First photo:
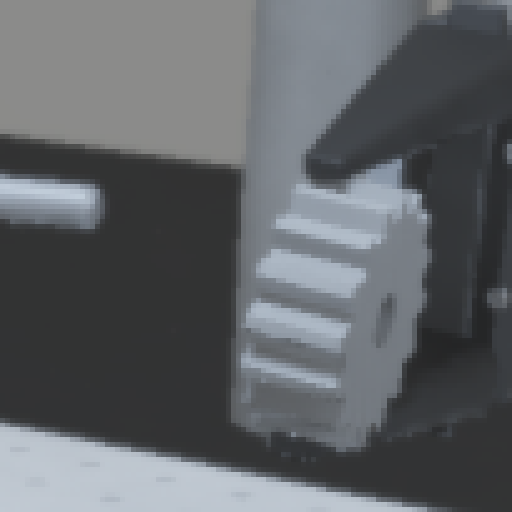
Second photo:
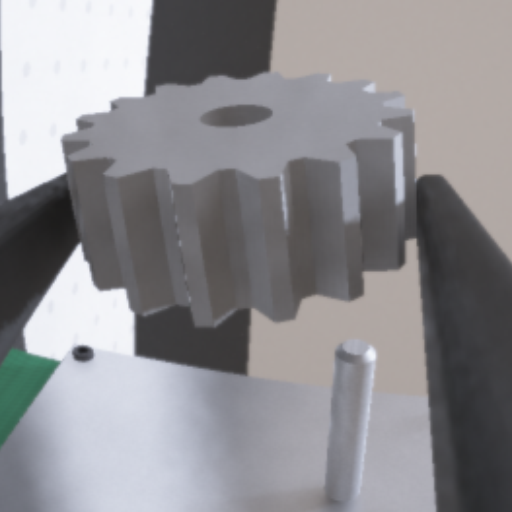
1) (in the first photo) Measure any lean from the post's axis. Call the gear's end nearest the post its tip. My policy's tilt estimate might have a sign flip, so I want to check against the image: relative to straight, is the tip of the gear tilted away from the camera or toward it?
The tip is tilted toward the camera.

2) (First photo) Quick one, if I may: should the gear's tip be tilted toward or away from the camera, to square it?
Away

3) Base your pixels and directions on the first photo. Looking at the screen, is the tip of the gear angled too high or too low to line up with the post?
Too high

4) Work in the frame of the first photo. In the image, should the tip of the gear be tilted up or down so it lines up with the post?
down

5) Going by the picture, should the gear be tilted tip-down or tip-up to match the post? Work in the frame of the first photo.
tip-down

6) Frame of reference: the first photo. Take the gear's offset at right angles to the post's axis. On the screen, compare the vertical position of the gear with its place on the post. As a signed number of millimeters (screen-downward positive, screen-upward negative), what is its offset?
+13.2 mm

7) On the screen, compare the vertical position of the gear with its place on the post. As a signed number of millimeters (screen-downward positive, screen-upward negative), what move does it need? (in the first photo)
-13.2 mm

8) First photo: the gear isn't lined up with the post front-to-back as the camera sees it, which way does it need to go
forward, toward the camera
